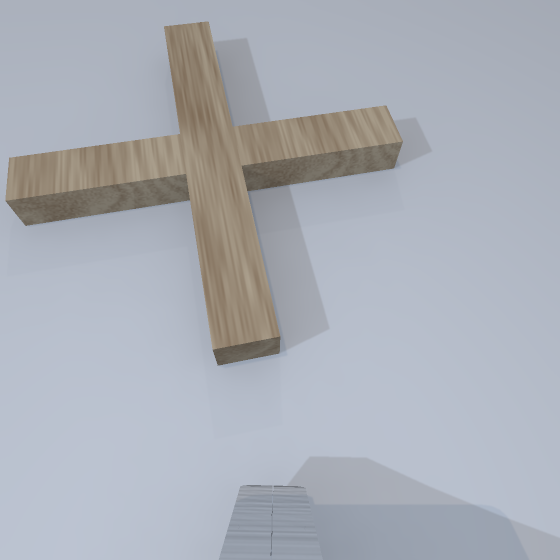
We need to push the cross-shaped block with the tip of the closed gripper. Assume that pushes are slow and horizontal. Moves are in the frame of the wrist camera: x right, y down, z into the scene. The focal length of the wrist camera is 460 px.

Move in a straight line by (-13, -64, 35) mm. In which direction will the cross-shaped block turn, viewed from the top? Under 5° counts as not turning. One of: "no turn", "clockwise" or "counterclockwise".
no turn
